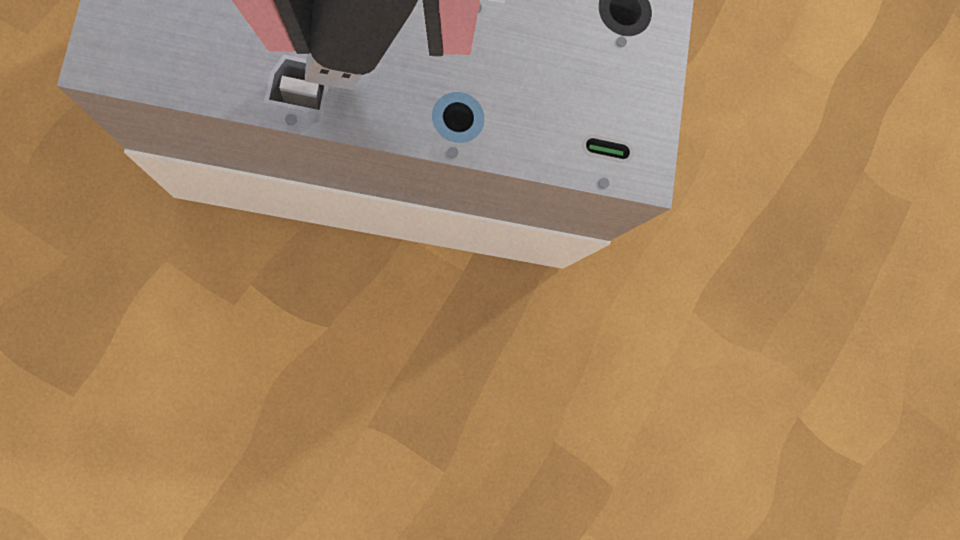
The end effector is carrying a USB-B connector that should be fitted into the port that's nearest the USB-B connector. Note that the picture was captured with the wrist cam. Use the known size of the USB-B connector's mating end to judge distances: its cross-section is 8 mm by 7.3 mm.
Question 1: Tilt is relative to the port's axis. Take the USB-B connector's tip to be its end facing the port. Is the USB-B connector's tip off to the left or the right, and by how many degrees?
The left, 13°
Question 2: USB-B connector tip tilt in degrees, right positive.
-13
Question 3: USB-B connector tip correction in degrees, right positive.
13
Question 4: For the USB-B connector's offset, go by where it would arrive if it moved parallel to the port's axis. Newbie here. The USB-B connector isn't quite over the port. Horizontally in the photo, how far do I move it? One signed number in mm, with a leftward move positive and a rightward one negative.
+5.7 mm
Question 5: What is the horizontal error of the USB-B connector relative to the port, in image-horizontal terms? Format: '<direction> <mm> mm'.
right 5.7 mm
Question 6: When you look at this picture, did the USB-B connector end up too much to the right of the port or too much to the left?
right
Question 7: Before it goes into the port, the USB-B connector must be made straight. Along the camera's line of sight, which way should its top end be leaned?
Away from the camera
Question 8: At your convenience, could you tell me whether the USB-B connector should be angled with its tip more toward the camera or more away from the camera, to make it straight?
Toward
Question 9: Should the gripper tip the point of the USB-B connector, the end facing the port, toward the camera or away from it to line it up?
Toward the camera
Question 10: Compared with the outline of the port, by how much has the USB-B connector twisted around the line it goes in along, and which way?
Anticlockwise, 7°.
